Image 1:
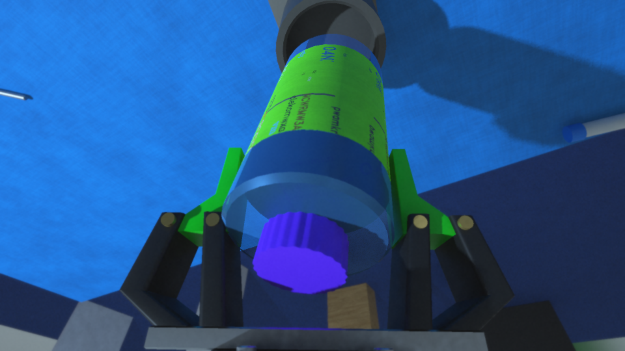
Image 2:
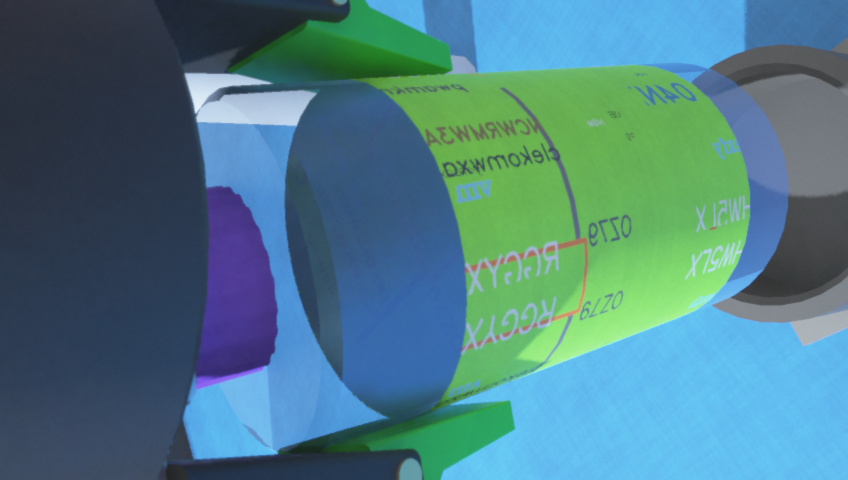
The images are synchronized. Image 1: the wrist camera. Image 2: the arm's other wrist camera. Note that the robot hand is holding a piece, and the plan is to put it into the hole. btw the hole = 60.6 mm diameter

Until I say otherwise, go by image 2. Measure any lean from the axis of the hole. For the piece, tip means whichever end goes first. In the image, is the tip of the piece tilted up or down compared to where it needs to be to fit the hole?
up
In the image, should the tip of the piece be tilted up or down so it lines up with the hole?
down
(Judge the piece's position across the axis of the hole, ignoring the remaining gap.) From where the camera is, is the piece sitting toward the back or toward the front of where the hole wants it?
front
